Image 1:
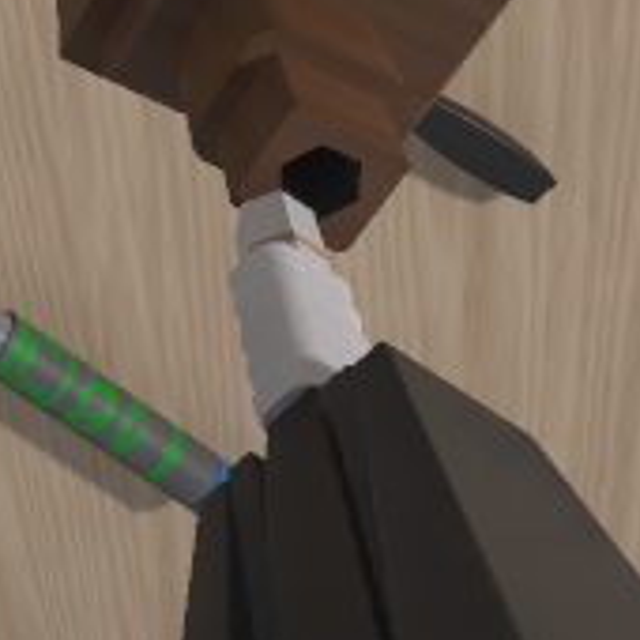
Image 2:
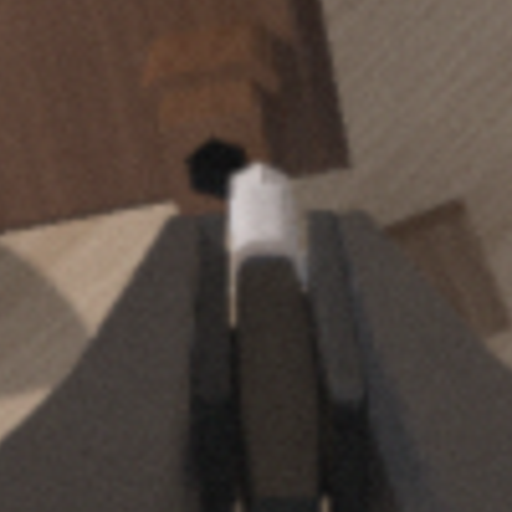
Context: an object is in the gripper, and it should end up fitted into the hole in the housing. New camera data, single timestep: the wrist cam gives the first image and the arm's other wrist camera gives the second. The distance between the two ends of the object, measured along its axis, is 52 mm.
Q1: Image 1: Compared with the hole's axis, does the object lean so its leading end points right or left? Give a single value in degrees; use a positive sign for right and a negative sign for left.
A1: 0
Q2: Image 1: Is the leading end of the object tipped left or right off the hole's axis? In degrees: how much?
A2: 0°
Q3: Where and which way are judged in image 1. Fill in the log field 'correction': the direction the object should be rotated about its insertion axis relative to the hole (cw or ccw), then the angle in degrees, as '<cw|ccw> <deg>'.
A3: ccw 10
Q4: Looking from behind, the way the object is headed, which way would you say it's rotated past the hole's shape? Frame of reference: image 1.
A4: Clockwise.
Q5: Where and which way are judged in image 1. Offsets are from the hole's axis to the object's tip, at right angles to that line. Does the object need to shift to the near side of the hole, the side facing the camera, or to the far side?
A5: near
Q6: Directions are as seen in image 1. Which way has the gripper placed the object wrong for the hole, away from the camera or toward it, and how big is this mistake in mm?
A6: Away from the camera, 0.9 mm.
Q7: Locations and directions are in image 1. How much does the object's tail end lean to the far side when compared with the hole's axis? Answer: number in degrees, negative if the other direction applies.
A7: 0
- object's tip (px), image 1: (272, 222)
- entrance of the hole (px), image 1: (319, 183)
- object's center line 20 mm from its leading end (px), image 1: (324, 416)
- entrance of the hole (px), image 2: (218, 168)
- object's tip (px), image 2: (260, 192)
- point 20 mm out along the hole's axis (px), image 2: (218, 263)
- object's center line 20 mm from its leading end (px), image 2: (267, 291)
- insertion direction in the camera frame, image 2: [-0.03, -0.21, 0.98]
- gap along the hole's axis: 2.0 mm
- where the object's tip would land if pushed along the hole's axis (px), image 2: (259, 183)
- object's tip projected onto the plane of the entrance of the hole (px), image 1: (268, 207)
